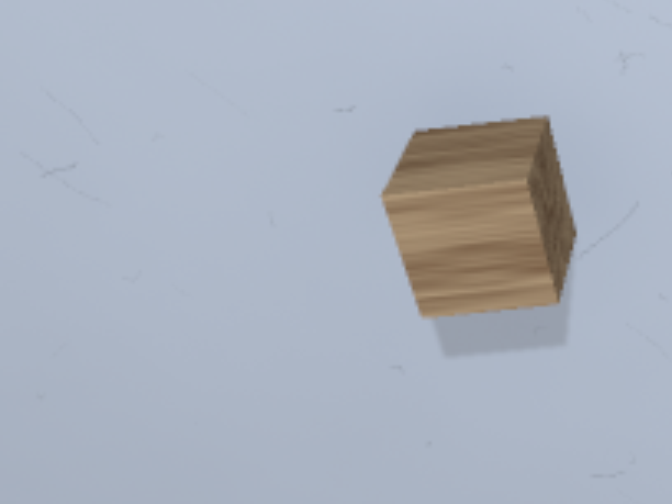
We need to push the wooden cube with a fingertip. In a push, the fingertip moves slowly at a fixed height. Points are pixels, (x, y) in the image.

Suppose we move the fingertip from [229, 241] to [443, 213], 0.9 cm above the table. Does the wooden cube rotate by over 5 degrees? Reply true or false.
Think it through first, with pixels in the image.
In the image, it goes mostly right.
The center of mass is at [485, 216]. Projected to the push's height, it's at [488, 207].
The push's line passes through the center of mass.
Pushing right, through the center of mass, slides it with almost no turn.
Answer: false
